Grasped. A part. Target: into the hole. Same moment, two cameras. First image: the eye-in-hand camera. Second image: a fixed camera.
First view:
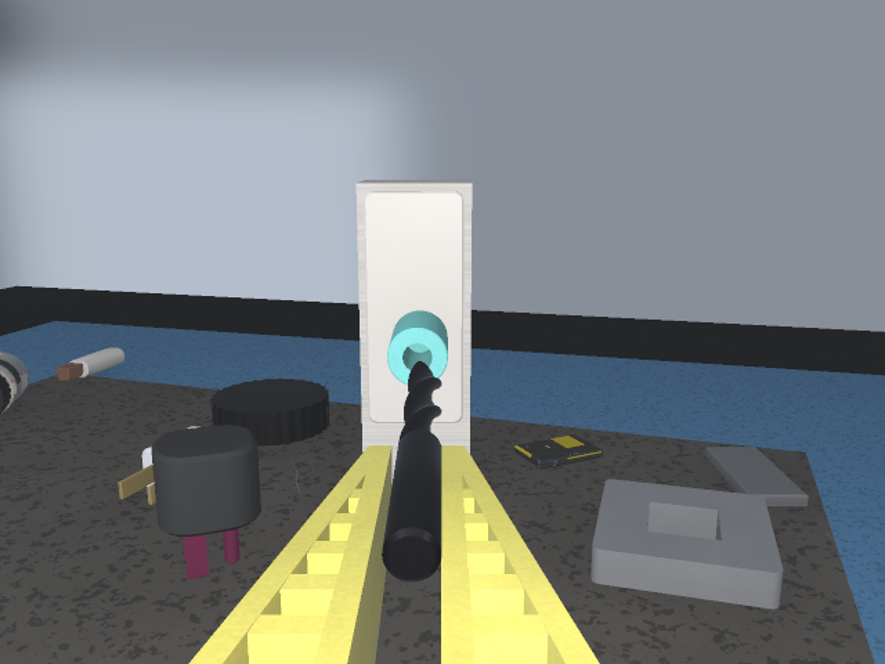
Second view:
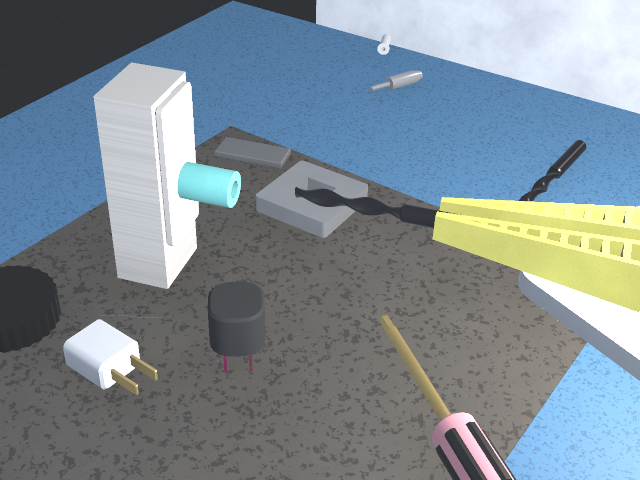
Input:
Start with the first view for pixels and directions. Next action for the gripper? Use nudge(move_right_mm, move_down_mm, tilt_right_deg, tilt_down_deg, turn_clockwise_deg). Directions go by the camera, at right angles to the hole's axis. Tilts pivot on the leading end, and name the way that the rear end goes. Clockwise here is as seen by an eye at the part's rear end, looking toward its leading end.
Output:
nudge(-3.5, 3.7, 0, 0, 0)
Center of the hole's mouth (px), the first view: (417, 357)
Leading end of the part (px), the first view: (425, 375)
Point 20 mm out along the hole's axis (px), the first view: (415, 374)
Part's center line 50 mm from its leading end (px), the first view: (420, 437)
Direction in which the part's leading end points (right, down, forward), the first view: [0.00, -0.23, 0.97]
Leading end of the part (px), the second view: (296, 192)
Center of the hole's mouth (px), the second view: (234, 189)
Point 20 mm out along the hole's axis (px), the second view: (269, 196)
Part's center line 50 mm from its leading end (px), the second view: (388, 210)
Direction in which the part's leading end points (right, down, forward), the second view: [-0.96, -0.20, 0.22]
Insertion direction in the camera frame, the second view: [-0.95, -0.20, 0.22]
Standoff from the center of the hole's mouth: 0.0339 m
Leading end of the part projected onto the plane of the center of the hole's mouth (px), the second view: (236, 180)
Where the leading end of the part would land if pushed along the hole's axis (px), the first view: (428, 346)

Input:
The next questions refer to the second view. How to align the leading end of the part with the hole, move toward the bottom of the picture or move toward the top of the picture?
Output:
Down
